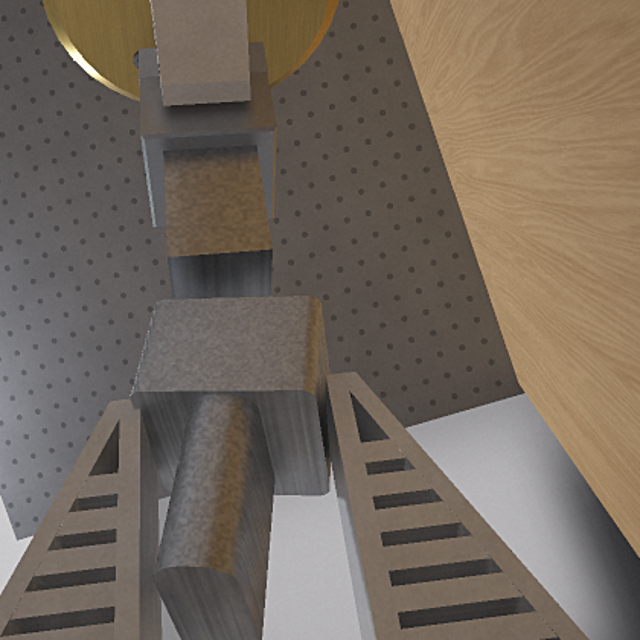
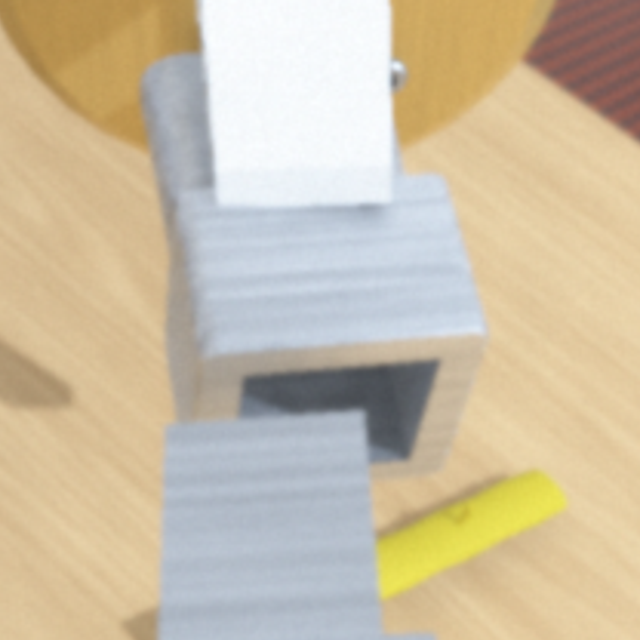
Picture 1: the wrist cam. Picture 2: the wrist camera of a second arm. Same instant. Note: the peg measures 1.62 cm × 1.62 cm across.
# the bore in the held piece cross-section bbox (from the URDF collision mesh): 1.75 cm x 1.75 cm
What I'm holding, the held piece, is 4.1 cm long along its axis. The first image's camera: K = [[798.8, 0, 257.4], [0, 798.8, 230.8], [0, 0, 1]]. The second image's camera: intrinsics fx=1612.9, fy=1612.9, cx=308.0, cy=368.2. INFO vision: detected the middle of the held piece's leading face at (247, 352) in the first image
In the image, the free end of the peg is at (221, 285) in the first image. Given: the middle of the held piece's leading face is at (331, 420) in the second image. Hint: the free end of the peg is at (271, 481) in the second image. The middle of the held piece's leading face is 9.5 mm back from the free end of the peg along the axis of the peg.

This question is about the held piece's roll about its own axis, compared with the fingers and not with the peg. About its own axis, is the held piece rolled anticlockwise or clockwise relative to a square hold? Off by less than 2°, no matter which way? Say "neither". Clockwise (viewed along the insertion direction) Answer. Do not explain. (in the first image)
anticlockwise
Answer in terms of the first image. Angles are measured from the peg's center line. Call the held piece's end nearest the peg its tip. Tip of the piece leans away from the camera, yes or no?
Yes
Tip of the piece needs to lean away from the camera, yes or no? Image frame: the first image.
No
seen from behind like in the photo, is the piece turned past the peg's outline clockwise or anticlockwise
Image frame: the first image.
anticlockwise
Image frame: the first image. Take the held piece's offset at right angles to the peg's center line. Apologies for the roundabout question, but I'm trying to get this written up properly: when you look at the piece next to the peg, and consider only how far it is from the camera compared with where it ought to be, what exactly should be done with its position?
Move it closer to the camera
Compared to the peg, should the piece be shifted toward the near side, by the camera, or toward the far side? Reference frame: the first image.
Toward the near side, 5.5 mm.
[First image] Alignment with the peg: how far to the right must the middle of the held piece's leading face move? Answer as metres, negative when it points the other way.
-0.0030
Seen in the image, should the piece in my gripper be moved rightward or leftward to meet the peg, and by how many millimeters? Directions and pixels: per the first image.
Leftward, 3.0 mm
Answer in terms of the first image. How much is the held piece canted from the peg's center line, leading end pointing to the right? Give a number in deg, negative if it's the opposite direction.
+11
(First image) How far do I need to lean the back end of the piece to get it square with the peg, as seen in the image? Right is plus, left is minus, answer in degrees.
11°
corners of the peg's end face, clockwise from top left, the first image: (167, 257), (272, 249), (270, 311), (174, 319)
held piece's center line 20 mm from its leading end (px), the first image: (232, 462)
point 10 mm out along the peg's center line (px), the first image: (226, 337)
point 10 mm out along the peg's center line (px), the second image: (269, 395)
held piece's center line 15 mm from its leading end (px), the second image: (303, 287)
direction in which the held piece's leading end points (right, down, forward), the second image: [0.17, 0.83, -0.53]
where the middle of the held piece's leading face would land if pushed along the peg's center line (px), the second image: (337, 501)
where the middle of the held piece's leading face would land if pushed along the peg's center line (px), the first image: (242, 304)
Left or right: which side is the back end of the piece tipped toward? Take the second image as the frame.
Left
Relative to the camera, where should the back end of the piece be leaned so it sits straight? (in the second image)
Away from the camera
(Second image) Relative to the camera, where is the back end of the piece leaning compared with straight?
Toward the camera
